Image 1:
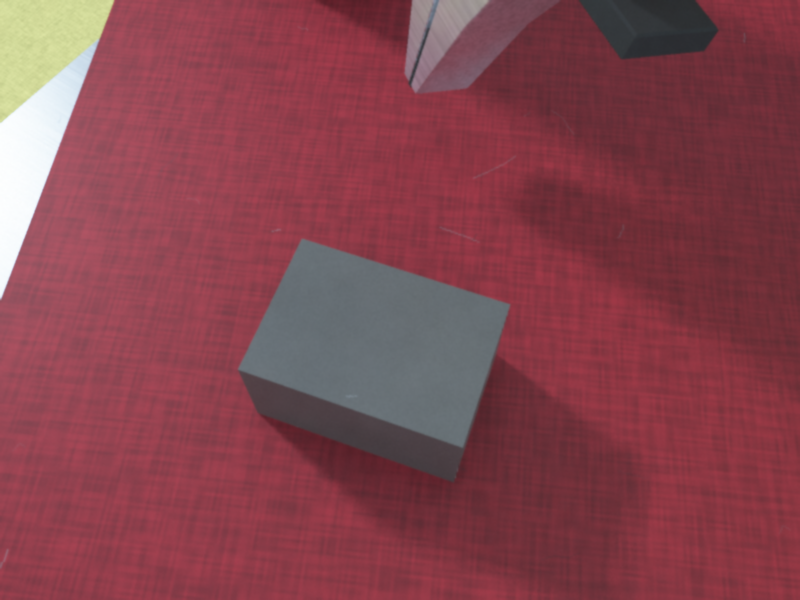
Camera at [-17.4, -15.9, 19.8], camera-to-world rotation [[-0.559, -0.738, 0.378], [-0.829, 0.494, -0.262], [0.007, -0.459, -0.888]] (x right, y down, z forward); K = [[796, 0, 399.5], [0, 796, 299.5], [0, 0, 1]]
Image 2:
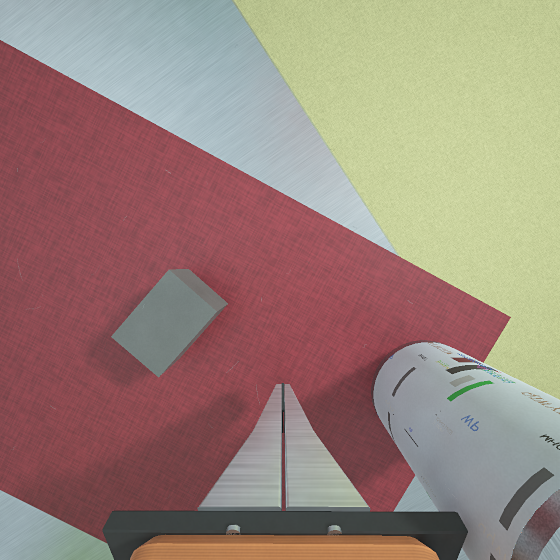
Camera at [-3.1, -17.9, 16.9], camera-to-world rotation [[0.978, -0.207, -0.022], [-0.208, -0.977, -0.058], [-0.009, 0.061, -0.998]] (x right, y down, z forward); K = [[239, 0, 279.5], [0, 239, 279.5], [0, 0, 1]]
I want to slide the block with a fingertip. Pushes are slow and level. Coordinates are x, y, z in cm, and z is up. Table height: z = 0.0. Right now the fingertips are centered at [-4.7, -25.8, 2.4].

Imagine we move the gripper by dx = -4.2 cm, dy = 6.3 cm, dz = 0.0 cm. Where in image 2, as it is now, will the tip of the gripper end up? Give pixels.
[195, 310]

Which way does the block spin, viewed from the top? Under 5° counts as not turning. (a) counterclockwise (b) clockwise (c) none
a
